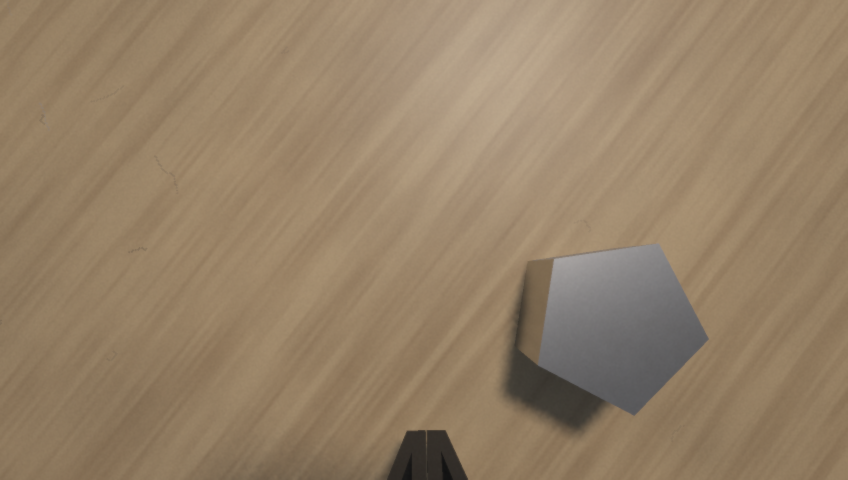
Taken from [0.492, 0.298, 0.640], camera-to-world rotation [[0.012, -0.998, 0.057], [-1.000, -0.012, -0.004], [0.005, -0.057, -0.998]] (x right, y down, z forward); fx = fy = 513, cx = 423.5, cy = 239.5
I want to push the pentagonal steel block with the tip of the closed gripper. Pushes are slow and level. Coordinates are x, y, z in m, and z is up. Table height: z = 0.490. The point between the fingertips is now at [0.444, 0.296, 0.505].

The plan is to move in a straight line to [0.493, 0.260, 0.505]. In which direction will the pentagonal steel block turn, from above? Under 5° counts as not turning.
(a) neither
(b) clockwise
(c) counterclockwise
b
